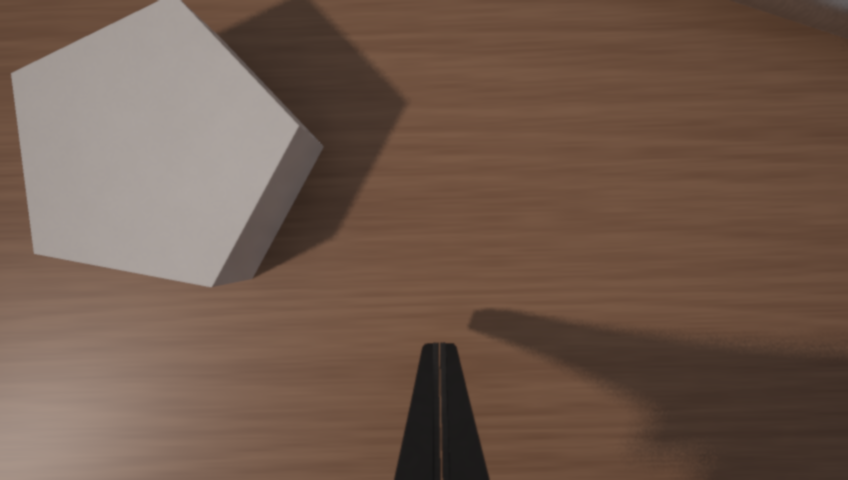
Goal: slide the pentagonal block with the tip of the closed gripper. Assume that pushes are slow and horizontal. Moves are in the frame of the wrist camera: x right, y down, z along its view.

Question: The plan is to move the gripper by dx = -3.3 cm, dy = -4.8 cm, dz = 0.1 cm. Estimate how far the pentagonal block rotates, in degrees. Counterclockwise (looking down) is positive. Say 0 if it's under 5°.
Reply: 15

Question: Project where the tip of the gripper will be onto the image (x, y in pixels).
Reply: [284, 123]

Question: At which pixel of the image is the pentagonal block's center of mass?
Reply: [174, 155]
